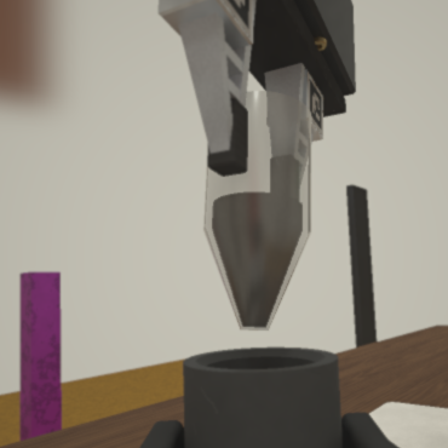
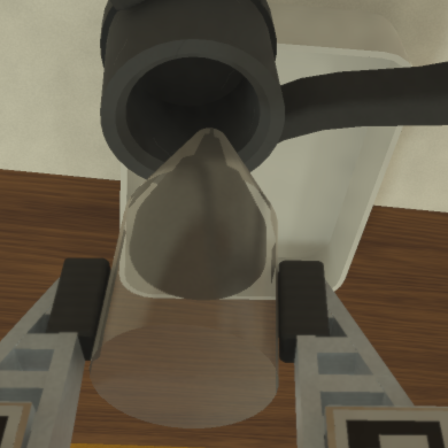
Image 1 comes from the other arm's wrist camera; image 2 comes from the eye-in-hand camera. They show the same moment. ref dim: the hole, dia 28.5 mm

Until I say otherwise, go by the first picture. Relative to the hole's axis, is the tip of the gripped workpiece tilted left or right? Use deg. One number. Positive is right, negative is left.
-3.6

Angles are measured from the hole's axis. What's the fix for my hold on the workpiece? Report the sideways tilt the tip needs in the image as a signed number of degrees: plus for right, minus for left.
3.6°

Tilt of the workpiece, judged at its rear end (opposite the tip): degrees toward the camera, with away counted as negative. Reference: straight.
-5.9°

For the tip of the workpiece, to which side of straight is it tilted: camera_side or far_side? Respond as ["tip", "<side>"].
["tip", "camera_side"]

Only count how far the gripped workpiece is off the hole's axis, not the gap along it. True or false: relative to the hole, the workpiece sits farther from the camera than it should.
False

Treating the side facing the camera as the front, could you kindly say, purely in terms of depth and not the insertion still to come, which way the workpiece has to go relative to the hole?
Toward the back

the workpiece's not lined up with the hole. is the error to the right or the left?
to the left

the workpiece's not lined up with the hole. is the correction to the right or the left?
to the right
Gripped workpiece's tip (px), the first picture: (254, 330)
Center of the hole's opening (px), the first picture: (260, 357)
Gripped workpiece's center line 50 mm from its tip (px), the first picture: (259, 140)
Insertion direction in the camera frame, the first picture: [0.04, 1.00, -0.08]
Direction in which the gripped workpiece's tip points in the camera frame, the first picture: [-0.03, 0.98, -0.18]
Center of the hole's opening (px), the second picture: (193, 121)
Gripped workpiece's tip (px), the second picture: (210, 141)
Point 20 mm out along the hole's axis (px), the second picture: (197, 185)
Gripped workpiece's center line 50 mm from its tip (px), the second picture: (188, 345)
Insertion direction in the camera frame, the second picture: [-0.09, -0.72, 0.69]
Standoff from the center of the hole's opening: 0.71 cm
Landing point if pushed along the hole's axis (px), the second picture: (208, 120)
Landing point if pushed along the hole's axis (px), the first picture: (255, 359)

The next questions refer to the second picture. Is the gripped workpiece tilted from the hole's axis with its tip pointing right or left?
Right

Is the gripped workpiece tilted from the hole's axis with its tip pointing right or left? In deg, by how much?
Right, 6.9 degrees
